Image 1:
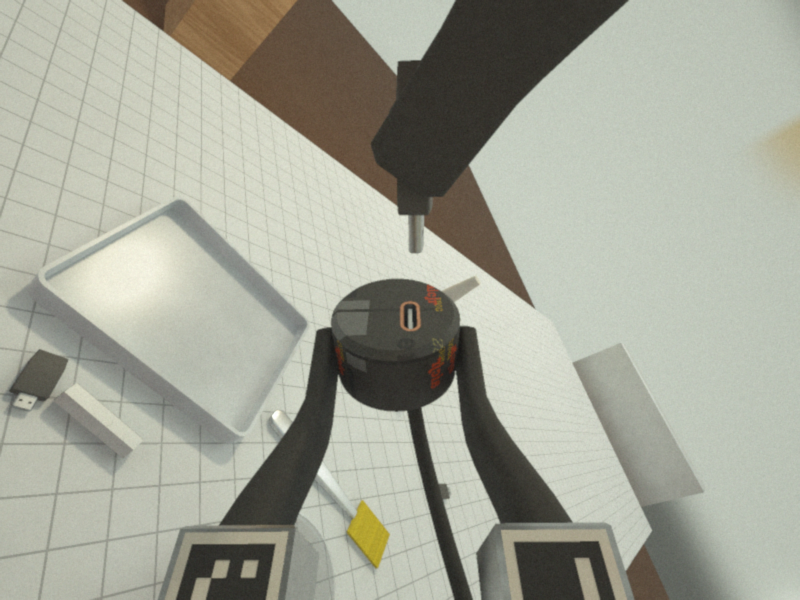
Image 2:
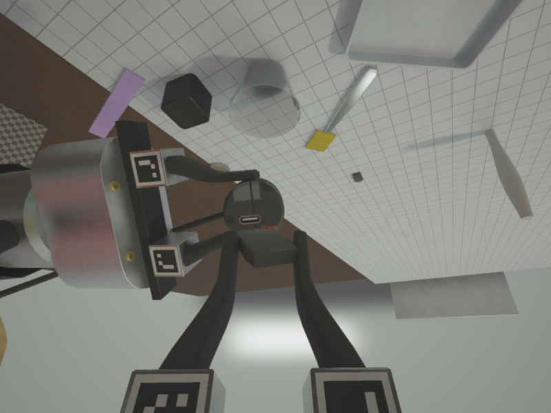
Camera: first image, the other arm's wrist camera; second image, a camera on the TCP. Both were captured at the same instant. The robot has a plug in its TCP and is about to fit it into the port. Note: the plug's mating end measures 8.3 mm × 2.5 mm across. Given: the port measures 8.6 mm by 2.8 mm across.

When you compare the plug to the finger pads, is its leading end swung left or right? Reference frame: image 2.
left
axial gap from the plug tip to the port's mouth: 14.9 mm
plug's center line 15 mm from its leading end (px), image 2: (261, 243)

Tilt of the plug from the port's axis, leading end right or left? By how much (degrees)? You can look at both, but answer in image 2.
17.3° left
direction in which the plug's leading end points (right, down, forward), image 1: [0.01, 0.95, 0.30]

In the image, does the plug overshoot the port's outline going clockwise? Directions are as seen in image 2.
Yes.

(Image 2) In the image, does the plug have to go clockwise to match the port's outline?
No.
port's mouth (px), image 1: (410, 315)

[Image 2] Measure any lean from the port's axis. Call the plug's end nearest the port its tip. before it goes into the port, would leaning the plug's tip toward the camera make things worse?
no
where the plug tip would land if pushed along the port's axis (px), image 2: (252, 221)
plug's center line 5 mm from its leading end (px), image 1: (416, 222)
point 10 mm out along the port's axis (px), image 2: (248, 225)

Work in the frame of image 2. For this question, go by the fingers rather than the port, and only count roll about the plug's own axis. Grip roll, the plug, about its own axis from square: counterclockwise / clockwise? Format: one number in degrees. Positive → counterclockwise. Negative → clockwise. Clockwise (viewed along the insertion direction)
-0.1
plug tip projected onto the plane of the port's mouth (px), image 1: (416, 312)
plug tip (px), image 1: (416, 249)
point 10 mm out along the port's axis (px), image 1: (410, 274)
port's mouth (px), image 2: (250, 219)
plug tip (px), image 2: (250, 231)

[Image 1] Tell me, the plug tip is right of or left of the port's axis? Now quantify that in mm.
1.2 mm right

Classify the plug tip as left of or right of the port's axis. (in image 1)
right
